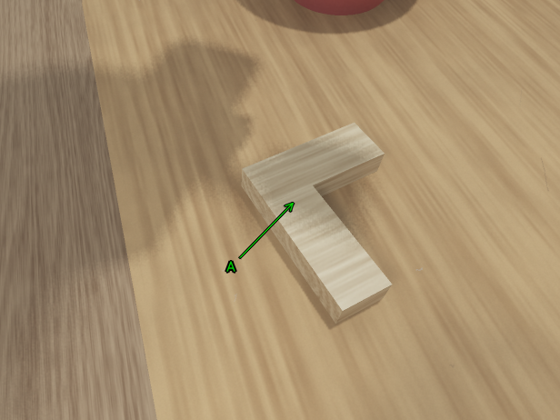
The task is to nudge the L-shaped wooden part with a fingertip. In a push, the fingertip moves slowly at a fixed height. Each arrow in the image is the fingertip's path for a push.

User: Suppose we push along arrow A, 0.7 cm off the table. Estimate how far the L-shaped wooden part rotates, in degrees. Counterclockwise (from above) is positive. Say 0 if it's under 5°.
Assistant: -7
